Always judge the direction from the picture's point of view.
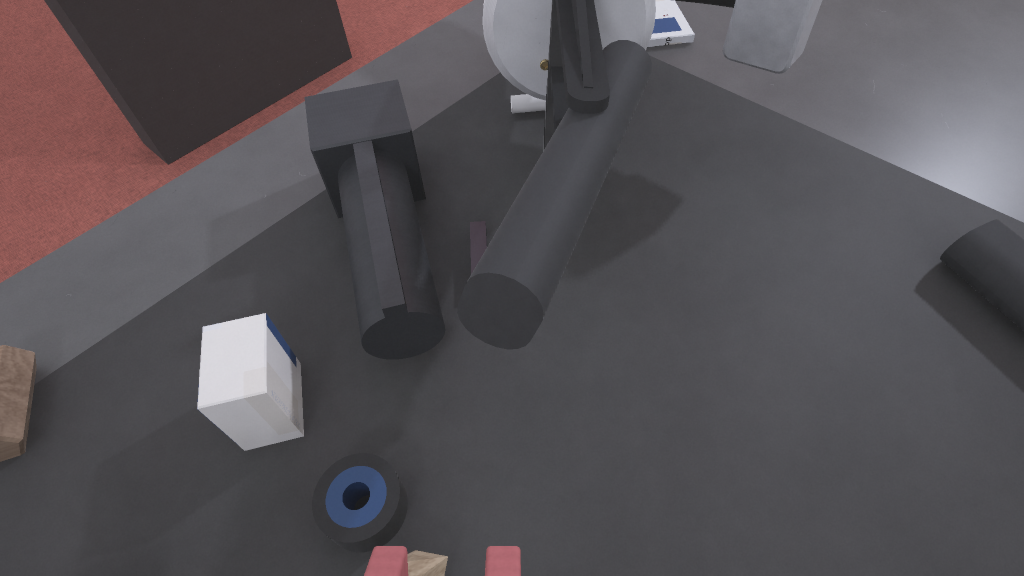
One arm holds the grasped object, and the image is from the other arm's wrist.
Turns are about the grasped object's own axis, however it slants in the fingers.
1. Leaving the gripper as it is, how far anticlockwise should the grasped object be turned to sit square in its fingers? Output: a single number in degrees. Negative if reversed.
17

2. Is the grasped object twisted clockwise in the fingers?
yes
